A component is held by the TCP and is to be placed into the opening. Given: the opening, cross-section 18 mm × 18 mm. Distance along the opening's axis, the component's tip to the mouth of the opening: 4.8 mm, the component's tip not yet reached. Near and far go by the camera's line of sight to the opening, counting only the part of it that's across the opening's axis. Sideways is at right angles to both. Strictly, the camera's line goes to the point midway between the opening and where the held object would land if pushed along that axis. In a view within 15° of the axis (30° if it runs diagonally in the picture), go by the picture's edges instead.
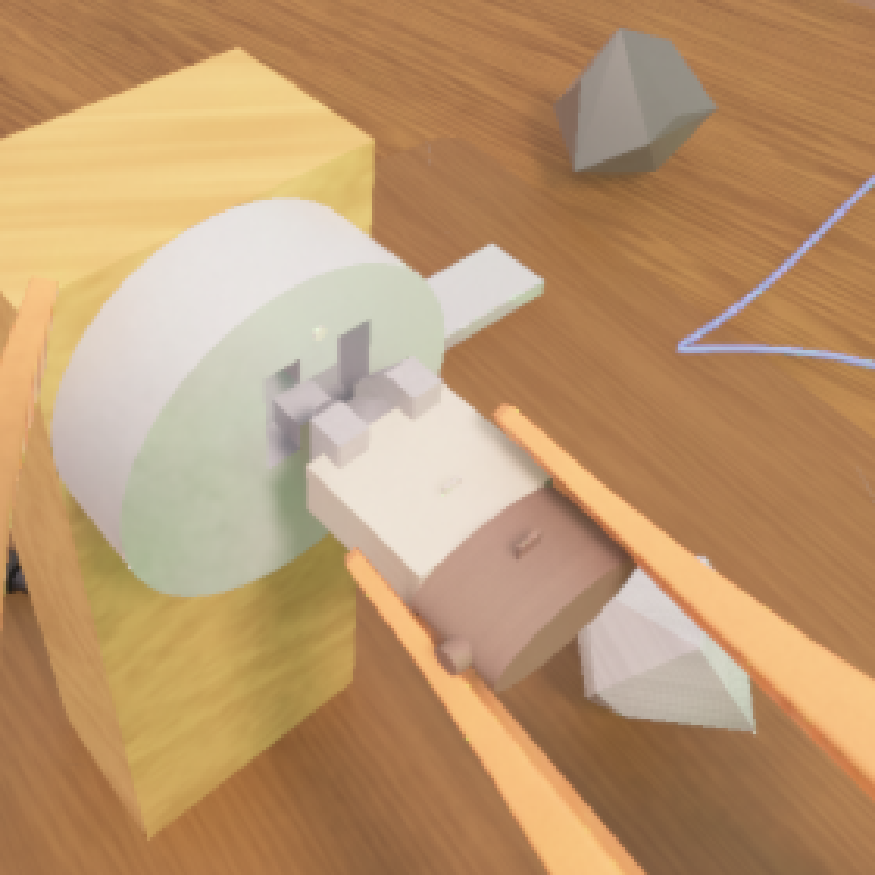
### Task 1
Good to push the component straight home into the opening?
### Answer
Yes. It's lined up and straight, so guide it straight in.
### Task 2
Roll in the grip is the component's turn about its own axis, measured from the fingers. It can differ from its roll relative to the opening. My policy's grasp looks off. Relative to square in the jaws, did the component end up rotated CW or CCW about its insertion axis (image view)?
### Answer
CW
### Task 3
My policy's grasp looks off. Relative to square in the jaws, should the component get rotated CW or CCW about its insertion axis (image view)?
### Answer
CCW
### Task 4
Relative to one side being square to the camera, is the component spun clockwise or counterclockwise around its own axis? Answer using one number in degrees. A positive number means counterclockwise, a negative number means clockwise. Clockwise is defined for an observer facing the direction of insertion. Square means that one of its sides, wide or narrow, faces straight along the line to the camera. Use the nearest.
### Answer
-30
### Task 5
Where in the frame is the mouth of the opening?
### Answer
(318, 394)
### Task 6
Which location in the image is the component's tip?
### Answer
(342, 414)
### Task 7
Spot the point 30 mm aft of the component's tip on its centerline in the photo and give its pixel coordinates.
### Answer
(506, 563)
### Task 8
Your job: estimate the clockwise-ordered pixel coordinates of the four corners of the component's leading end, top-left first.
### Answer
(315, 407), (370, 374), (368, 420), (315, 454)
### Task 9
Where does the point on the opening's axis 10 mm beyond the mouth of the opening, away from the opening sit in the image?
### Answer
(366, 438)
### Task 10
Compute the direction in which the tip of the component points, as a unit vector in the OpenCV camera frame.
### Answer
[-0.64, -0.51, 0.58]
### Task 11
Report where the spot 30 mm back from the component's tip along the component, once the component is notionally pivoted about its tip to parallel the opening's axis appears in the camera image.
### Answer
(505, 564)
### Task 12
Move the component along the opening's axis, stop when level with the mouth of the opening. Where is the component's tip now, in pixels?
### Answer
(320, 393)
